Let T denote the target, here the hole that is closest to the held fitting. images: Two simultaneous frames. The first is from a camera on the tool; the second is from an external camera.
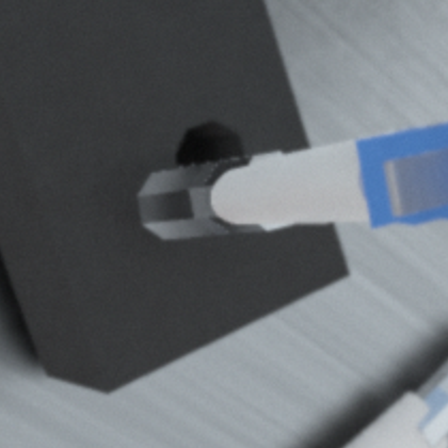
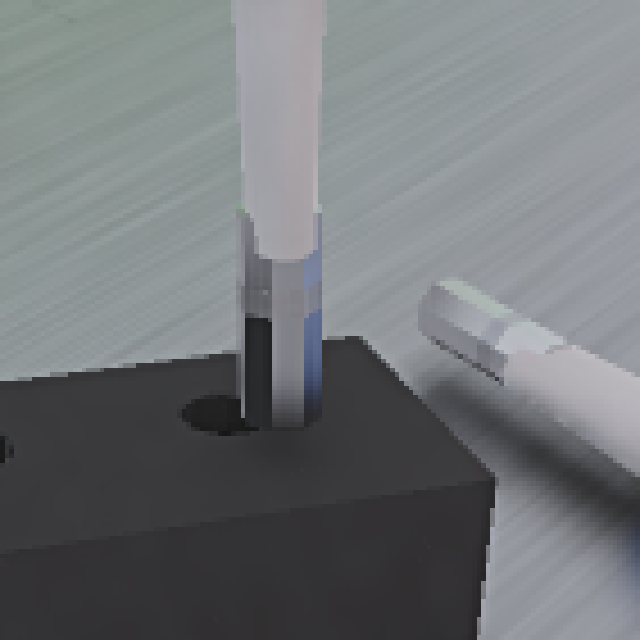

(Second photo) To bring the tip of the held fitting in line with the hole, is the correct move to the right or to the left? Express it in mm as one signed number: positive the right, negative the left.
-5.1
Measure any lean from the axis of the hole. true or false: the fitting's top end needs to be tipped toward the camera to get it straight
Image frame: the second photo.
true
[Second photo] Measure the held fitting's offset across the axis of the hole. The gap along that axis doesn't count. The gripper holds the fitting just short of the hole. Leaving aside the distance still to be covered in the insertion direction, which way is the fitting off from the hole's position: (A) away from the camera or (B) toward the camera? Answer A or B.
B
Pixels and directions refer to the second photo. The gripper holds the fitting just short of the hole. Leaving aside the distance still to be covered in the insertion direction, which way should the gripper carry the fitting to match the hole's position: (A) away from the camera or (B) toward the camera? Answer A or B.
A
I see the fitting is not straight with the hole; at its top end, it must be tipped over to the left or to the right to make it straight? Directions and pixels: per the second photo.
It must be tipped to the right.
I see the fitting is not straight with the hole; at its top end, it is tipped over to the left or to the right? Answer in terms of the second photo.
It is tipped to the left.
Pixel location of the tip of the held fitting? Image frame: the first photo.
(168, 204)
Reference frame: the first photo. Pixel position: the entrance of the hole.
(212, 158)
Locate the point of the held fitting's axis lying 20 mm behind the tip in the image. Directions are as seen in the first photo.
(277, 190)
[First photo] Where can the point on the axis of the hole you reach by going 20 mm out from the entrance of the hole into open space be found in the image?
(306, 153)
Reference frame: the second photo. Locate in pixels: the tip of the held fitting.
(280, 416)
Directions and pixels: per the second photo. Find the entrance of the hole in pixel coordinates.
(224, 413)
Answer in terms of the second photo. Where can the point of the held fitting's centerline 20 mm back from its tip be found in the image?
(279, 202)
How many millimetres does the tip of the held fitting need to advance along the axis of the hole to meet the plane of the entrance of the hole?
3.1 mm
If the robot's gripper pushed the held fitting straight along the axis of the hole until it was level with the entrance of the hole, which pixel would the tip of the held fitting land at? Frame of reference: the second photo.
(278, 446)
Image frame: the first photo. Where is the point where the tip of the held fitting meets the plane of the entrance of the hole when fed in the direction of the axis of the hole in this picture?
(156, 204)
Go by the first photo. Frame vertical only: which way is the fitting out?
Toward the bottom
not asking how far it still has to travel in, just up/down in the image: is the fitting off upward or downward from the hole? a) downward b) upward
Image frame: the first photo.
a
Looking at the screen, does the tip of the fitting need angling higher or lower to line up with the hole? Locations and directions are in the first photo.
Higher
